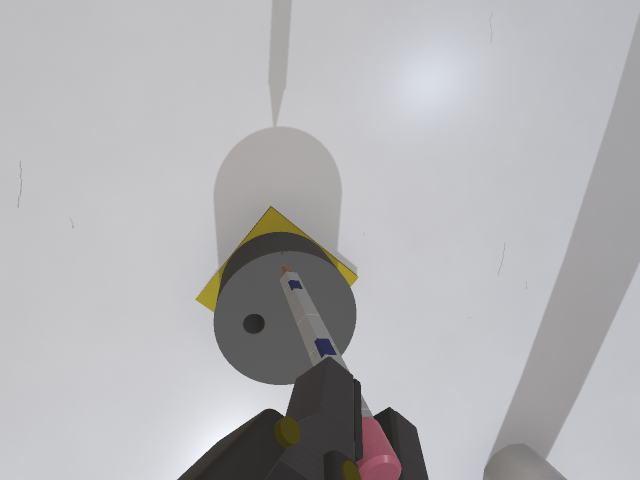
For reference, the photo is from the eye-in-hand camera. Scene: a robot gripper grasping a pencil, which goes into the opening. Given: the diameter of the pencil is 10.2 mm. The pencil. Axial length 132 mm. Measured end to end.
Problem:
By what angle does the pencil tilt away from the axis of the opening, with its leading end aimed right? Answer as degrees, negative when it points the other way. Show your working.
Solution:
Leading end at (282, 264)
50 mm back along its center line: (301, 306)
If it were straight, that would be at (293, 299)
The difference has a component of 7.1 px right
At about 2.49 px/mm, that's 7.1 / 2.49 = 2.9 mm
Its back end leans asin(2.9 / 50) = 3° that way, so its leading end points left
So: -3

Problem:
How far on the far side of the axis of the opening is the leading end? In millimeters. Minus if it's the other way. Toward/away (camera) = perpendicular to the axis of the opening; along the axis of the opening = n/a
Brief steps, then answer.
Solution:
Leading end at (282, 264), opening at (253, 323)
Gap along the axis ≈ 4.4 mm
Pushed straight in, it lands at (282, 262)
Its miss has a component of 55.8 px closer to the camera
Scale that way ≈ 1.75 px/mm
Offset = 55.8 / 1.75 = 31.9 mm
So: -31.9

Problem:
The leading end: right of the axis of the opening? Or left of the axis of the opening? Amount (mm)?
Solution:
Right, 19.6 mm

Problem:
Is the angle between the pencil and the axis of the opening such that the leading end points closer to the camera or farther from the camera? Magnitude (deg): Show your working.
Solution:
If it were straight, the pencil would be seen about 17° from end-on
It's seen about 22° from end-on
Its back end leans 22 - 17 = 5° farther from the camera, so its leading end points closer to the camera
So: Closer, 5°
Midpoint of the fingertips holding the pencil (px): (357, 404)
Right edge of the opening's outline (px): (264, 322)
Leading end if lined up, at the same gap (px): (254, 327)
